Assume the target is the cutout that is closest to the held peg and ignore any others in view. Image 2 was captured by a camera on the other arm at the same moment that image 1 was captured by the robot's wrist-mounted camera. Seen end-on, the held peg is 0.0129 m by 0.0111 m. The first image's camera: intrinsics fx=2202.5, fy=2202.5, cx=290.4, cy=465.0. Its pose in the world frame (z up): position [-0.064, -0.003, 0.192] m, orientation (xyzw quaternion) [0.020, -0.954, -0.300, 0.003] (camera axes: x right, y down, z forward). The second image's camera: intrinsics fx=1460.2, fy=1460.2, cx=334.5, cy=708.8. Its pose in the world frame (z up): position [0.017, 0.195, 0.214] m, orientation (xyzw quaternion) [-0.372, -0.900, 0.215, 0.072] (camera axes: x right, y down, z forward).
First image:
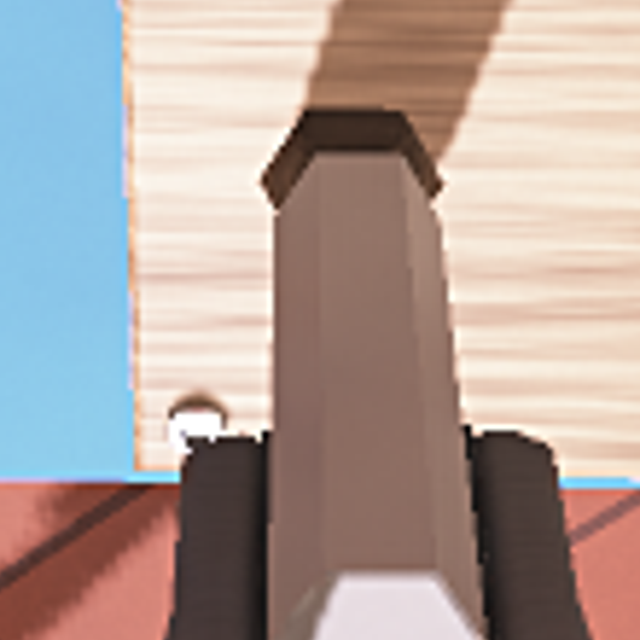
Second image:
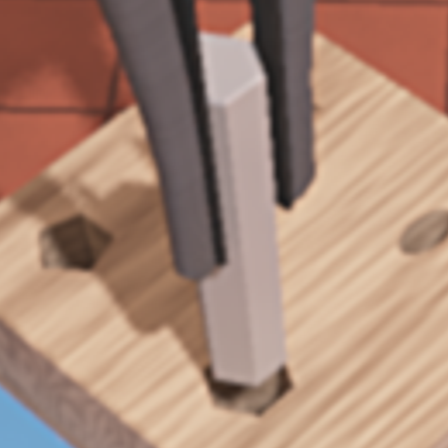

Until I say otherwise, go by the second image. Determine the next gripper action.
It's lined up and straight, so slide it straight in.
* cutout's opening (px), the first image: (351, 182)
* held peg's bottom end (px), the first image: (357, 216)
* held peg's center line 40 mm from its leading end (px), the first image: (371, 525)
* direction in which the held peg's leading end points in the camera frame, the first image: [0.00, -0.58, 0.82]
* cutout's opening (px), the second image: (247, 379)
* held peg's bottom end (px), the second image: (246, 354)
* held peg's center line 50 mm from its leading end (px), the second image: (213, 80)
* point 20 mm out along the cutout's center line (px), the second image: (236, 288)
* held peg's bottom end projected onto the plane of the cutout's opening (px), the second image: (249, 378)
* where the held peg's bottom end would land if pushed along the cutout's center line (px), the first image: (355, 182)
